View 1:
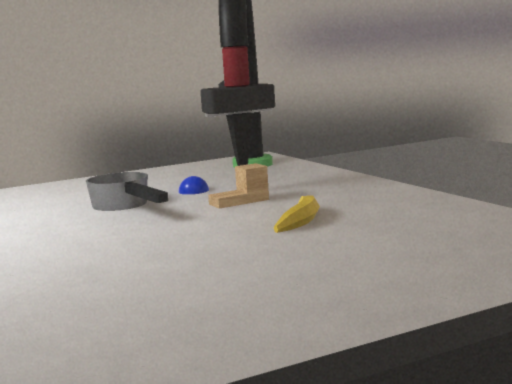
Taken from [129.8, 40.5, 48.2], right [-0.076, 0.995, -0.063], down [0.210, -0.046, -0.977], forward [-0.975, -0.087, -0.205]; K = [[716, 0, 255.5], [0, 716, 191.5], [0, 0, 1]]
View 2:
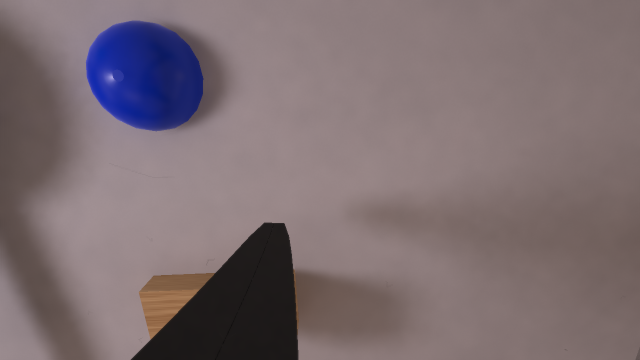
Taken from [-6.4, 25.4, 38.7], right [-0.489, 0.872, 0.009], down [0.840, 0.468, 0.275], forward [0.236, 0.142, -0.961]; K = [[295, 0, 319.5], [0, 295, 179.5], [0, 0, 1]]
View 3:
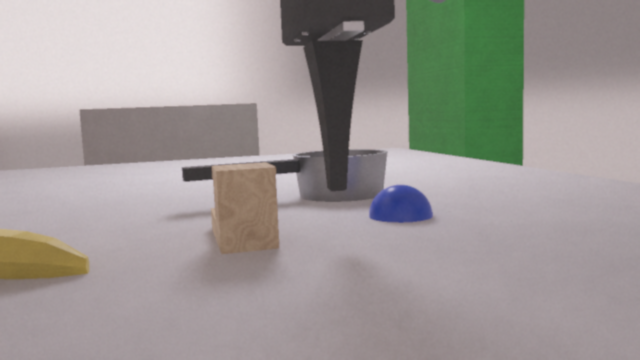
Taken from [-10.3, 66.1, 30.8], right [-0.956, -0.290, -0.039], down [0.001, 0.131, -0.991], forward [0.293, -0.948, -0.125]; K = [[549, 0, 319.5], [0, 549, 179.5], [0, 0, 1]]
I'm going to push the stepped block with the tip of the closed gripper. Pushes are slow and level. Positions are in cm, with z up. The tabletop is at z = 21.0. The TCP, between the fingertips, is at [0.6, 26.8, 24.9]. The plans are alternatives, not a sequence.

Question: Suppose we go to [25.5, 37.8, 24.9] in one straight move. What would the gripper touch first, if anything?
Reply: The stepped block

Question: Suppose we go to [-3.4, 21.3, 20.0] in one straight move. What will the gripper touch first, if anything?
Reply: The table

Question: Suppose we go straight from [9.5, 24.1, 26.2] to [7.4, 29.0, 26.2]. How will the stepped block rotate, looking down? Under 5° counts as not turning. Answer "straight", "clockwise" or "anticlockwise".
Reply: straight
